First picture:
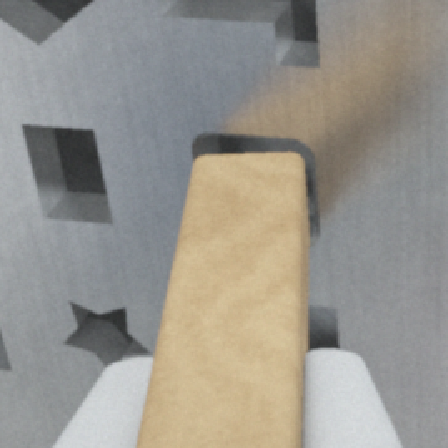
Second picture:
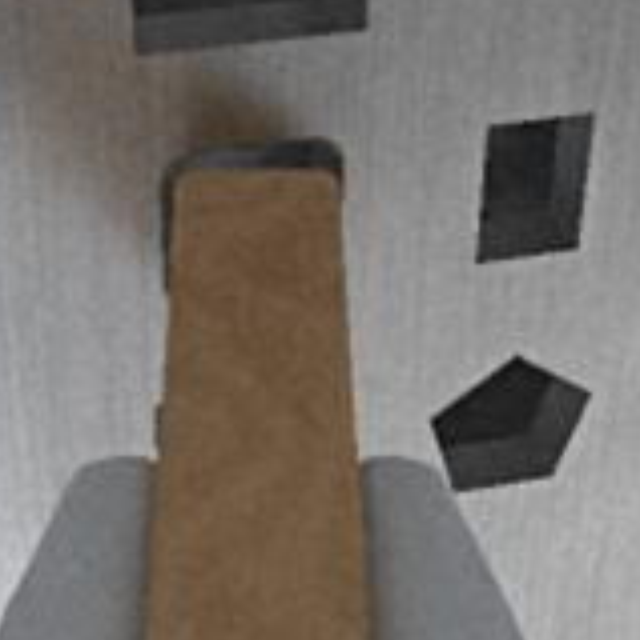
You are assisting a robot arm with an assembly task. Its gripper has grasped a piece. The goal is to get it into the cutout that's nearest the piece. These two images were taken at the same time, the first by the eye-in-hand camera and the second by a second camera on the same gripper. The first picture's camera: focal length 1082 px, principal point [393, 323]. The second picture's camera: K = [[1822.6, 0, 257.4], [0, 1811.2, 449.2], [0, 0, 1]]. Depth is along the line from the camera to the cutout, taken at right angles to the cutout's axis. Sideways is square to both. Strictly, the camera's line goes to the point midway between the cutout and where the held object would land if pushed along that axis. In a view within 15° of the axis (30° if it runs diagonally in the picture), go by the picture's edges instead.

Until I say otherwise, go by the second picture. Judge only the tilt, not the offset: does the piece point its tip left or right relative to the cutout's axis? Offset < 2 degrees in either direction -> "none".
right

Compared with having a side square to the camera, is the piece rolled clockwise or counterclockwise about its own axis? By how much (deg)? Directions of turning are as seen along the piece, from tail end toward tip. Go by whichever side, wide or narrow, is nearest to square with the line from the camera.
0 degrees
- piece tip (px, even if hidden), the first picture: [252, 200]
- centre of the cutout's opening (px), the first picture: [256, 192]
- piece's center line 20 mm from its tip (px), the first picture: [244, 283]
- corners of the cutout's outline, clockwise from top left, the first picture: [195, 136], [308, 145], [315, 245], [209, 235]
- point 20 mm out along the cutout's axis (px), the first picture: [207, 274]
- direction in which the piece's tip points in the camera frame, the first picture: [-0.05, -0.59, 0.81]
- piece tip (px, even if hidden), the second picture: [257, 236]
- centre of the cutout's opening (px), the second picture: [252, 227]
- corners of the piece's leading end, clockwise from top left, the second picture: [183, 173], [332, 173], [328, 296], [187, 296]
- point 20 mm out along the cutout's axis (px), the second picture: [313, 347]
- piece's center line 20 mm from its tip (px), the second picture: [257, 366]
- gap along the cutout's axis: 2 mm
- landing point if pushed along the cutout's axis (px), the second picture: [252, 225]
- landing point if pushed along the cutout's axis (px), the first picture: [257, 193]
